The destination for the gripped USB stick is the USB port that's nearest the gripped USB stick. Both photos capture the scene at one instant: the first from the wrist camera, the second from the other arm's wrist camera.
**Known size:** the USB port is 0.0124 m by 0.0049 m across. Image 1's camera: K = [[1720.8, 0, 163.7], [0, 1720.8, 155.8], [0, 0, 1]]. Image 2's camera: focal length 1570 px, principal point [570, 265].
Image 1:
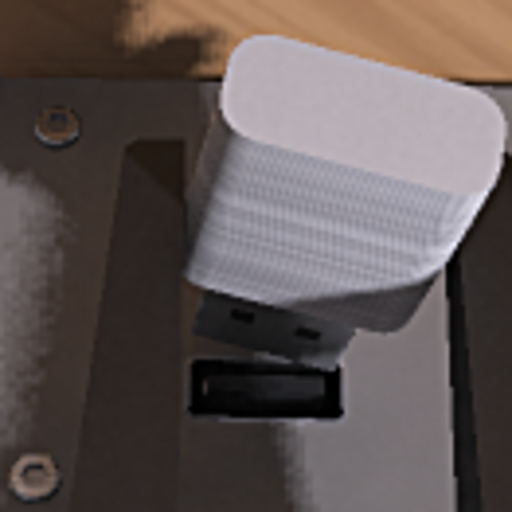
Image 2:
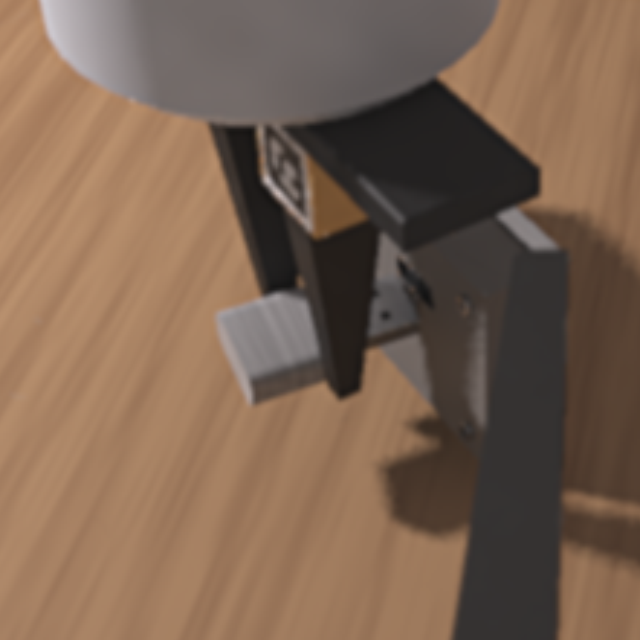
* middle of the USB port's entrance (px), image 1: [265, 389]
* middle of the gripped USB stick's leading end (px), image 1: [267, 329]
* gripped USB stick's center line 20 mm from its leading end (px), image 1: [318, 214]
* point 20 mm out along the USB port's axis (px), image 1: [279, 280]
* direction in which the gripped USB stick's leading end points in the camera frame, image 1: [-0.13, 0.50, 0.86]
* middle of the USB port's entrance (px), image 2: [414, 281]
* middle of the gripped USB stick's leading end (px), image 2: [407, 303]
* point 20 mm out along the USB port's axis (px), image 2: [320, 322]
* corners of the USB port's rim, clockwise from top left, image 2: [396, 253], [432, 290], [432, 310], [397, 273]
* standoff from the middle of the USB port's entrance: 0.17 cm
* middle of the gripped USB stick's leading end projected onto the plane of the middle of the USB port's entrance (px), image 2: [415, 299]
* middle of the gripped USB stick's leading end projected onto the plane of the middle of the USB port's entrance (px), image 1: [266, 338]
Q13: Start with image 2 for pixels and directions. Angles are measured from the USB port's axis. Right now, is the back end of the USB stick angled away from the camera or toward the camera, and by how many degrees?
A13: Away from the camera, 6 degrees
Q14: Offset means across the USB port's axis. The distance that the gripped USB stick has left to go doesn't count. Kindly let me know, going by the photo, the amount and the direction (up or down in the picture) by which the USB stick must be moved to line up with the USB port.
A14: Up, 3.1 mm
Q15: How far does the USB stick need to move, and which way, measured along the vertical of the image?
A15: 3.1 mm toward the top
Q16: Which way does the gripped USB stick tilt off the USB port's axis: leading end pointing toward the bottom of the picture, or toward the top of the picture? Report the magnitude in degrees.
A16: 6° down
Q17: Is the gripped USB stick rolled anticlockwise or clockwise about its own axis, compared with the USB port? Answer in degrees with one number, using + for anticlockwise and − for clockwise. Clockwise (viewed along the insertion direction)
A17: -11
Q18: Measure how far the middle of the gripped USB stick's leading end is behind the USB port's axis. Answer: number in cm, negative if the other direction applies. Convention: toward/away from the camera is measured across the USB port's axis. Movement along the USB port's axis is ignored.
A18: 0.33
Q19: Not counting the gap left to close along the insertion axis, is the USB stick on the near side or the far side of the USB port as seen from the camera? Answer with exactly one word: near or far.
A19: far
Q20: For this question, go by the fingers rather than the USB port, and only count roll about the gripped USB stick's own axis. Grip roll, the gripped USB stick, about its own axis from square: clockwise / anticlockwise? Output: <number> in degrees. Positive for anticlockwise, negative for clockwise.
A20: -11
